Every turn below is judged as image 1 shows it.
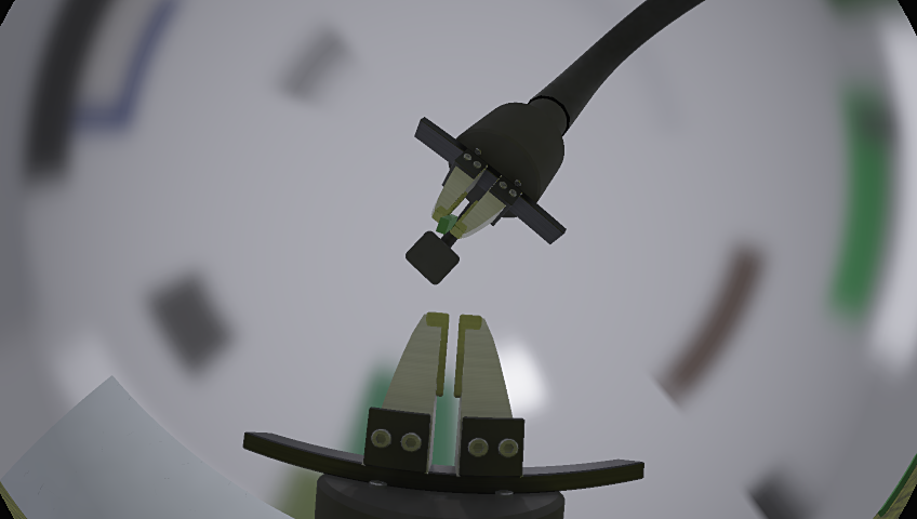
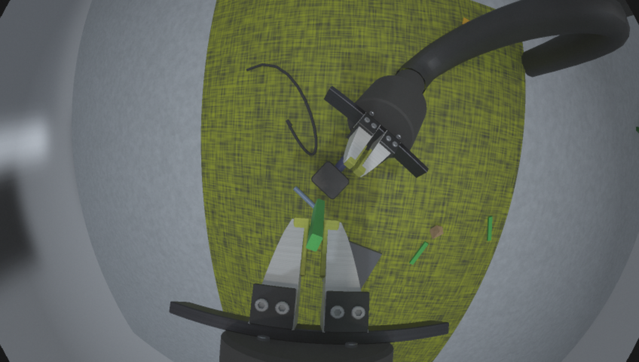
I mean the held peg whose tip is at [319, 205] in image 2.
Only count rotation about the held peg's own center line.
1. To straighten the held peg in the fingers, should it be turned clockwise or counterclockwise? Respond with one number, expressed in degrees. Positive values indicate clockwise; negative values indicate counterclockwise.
18
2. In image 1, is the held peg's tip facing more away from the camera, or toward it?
Toward
